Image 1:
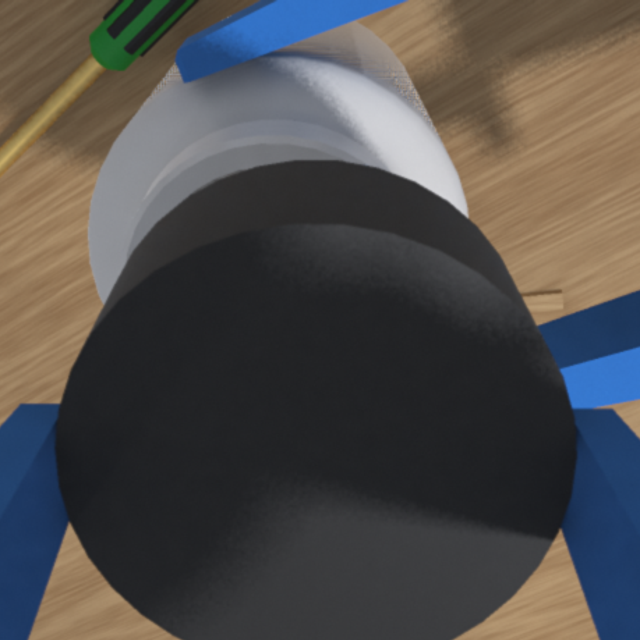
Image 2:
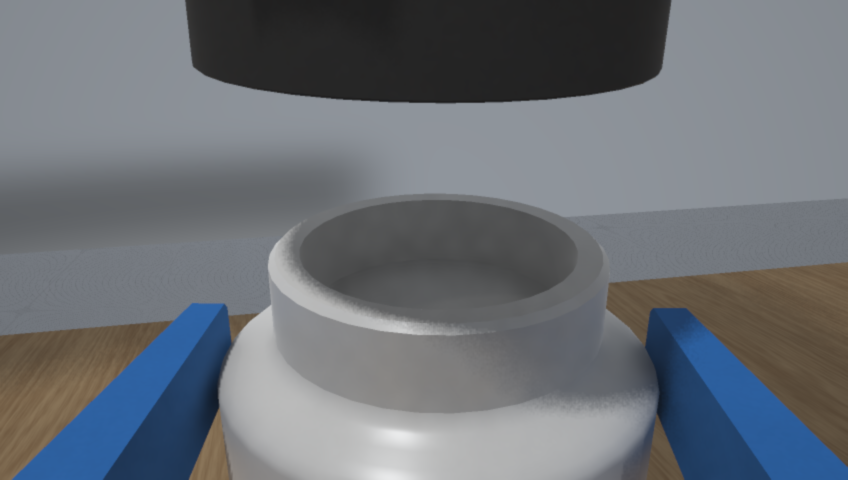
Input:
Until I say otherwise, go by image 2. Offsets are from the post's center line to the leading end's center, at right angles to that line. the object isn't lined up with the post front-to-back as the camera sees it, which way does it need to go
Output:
back, away from the camera
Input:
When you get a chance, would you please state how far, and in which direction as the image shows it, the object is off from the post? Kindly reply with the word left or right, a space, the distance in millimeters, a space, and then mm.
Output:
left 2 mm
